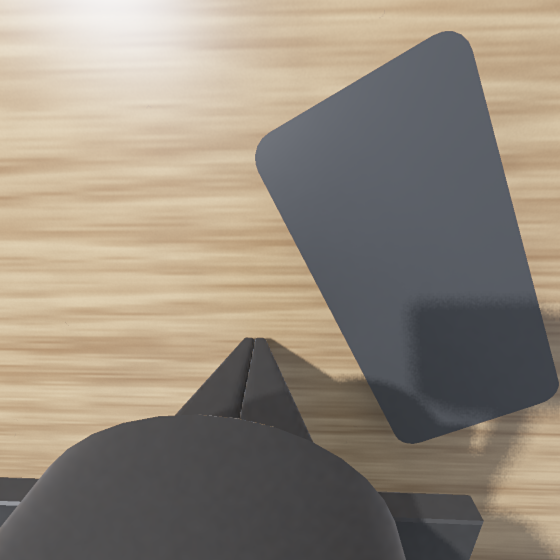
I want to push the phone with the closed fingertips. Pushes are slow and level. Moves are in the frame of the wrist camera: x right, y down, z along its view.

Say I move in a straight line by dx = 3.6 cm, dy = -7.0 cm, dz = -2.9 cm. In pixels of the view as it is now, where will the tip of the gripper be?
(351, 172)

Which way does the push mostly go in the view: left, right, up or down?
up

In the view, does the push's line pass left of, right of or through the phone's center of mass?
Left of it

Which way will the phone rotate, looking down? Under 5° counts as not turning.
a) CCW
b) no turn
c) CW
c

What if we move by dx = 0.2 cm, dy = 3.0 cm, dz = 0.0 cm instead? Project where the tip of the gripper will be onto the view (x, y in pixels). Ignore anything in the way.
(260, 416)
